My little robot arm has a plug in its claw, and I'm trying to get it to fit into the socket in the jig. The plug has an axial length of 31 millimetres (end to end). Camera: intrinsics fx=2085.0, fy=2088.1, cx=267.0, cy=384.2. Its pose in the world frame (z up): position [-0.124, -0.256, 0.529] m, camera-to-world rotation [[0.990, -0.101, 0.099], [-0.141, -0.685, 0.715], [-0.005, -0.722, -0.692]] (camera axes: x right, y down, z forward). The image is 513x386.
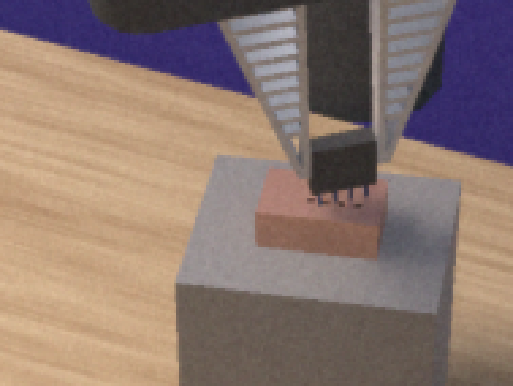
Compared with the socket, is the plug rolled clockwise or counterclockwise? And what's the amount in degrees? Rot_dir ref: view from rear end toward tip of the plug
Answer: Counterclockwise, 21.5°

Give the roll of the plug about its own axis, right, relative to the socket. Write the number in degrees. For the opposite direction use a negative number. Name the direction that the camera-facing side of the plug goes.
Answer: +21.5

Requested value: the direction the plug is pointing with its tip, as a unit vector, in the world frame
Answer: [0.08, 0.25, -0.97]

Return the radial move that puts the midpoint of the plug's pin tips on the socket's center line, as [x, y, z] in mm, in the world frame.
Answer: [-2.6, 0.1, 0.0]

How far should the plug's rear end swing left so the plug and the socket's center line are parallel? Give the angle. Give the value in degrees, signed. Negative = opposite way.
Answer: -2.0

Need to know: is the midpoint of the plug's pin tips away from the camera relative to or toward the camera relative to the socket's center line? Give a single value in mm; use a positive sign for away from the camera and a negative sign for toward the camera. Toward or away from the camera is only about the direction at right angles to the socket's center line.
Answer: 0

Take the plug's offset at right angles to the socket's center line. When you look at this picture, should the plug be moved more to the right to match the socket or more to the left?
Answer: left

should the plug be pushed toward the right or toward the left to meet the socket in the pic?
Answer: toward the left

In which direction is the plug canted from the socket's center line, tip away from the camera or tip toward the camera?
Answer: Away

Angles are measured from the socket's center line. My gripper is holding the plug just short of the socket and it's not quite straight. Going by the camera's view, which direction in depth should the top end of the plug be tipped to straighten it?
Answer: Away from the camera
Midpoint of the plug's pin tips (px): [342, 199]
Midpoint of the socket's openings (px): [334, 202]
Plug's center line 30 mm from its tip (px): [341, 141]
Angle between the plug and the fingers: 0.0°
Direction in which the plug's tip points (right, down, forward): [0.05, 0.52, 0.85]
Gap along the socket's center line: 1 mm
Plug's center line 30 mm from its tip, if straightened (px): [344, 124]
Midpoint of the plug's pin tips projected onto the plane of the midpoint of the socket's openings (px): [342, 201]
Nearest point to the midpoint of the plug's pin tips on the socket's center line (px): [334, 199]
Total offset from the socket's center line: 3 mm
